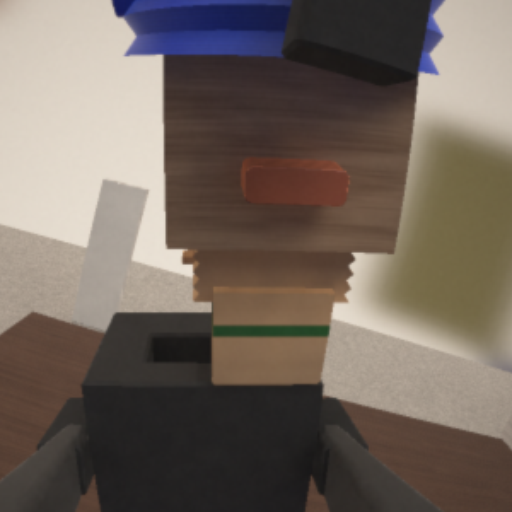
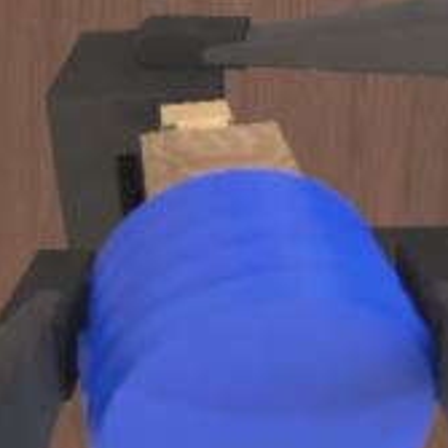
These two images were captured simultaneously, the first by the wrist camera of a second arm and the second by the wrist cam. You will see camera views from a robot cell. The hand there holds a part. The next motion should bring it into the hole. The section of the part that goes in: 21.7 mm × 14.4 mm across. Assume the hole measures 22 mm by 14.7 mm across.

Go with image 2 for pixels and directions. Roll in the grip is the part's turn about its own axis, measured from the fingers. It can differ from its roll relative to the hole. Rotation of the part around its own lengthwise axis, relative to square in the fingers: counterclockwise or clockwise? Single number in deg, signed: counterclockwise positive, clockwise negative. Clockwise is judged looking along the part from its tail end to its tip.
0.0
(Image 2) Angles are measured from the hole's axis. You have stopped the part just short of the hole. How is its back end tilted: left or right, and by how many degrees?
Right, 8.8°
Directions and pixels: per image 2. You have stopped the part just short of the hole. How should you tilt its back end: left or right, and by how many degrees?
Left, 8.8°
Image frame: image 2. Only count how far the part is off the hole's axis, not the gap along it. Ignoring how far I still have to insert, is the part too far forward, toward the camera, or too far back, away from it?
It's too far forward.
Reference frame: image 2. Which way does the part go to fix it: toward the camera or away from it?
Away from the camera, 16.2 mm.
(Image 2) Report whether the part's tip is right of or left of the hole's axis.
Right
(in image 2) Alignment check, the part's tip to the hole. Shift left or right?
Left
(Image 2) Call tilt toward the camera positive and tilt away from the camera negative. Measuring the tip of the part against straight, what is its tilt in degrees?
-2.3°
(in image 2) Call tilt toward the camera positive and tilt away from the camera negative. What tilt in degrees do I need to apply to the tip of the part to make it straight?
+2.3°
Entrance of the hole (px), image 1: [196, 346]
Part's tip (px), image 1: [263, 364]
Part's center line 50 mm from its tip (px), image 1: [280, 118]
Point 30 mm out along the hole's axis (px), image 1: [195, 217]
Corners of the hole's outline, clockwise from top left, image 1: [152, 334], [241, 334], [246, 361], [145, 361]
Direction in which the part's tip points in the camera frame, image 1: [-0.01, 0.87, 0.50]
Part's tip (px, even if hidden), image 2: [195, 145]
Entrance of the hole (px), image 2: [150, 197]
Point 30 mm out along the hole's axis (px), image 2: [136, 271]
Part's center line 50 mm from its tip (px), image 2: [227, 273]
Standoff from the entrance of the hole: 1.3 mm
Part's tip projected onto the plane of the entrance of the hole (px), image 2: [195, 142]
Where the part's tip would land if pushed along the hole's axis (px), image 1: [262, 369]
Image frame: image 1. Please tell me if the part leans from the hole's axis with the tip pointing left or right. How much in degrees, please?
Left, 1.0 degrees
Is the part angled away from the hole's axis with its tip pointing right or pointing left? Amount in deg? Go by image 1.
Left, 1.0 degrees
